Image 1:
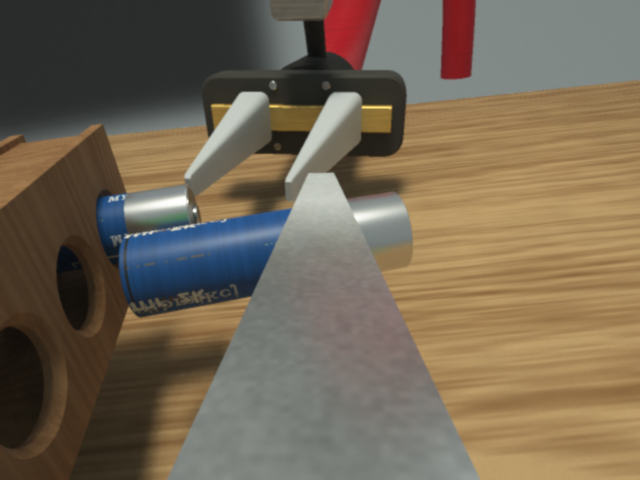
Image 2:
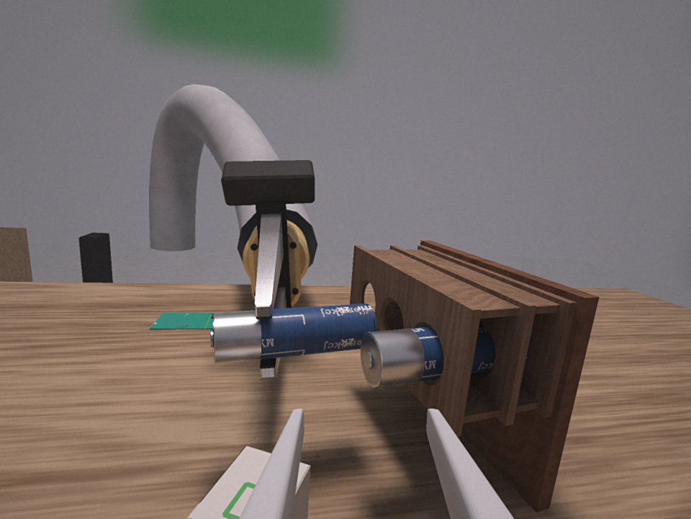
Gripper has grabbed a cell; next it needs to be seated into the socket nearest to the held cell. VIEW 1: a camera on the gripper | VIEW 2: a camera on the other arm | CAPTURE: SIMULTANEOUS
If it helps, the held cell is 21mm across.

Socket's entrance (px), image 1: [83, 285]
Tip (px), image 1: [134, 276]
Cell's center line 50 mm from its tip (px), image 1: [327, 242]
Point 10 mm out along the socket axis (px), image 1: [125, 278]
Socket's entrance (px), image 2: [390, 323]
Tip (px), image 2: [368, 325]
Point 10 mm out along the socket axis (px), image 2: [372, 324]
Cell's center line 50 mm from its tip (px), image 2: [262, 334]
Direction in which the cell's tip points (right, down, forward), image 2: [0.94, -0.01, 0.35]
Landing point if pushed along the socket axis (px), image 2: [391, 323]
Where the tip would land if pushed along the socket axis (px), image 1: [84, 285]
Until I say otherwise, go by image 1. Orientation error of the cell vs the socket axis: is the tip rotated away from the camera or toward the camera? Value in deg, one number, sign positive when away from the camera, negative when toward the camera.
0
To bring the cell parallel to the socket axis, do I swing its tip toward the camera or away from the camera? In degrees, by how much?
0°
